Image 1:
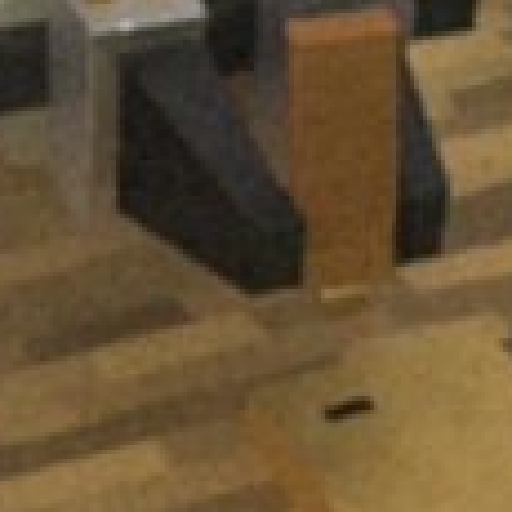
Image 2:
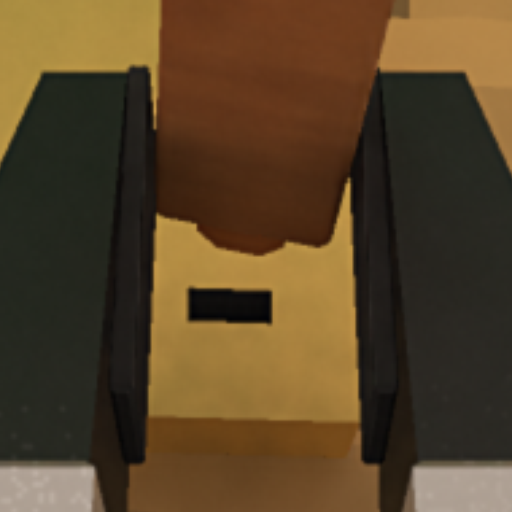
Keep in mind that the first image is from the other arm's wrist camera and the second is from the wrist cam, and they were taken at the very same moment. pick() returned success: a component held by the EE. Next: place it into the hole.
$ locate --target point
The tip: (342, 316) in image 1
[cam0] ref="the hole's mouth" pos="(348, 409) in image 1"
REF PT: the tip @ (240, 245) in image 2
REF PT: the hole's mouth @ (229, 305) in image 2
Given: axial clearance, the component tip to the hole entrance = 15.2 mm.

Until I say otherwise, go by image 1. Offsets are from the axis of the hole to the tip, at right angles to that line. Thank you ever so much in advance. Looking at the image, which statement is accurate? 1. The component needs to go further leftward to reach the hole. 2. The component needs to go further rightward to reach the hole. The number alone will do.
2
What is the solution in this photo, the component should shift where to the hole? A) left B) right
B
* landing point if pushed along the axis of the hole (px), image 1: (344, 402)
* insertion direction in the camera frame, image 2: [-0.08, 0.47, 0.88]
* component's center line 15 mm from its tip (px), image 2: (255, 142)
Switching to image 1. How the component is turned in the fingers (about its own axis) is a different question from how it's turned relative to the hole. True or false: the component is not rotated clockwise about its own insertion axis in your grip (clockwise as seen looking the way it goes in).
False
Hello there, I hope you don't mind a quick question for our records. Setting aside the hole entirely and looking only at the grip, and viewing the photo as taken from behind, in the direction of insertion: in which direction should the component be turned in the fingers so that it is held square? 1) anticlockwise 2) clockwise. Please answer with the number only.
1
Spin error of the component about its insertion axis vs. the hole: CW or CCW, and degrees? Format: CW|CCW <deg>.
CW 10
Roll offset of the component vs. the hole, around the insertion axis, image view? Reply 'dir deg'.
cw 10
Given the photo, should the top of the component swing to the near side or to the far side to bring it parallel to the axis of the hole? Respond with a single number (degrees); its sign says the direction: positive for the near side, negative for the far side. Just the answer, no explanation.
-2
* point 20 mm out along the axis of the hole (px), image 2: (246, 196)
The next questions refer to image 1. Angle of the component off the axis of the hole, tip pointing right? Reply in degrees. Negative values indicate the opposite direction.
-1
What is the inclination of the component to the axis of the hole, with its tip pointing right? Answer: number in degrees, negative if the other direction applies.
-1
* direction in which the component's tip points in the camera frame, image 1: [0.02, 0.72, 0.70]
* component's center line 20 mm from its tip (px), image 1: (342, 194)
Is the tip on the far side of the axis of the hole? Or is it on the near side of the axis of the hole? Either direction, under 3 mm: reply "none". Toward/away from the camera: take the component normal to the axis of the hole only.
none
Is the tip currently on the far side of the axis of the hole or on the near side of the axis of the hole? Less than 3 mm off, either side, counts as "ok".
ok
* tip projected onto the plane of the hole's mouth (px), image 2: (228, 323)
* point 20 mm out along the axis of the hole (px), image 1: (346, 294)
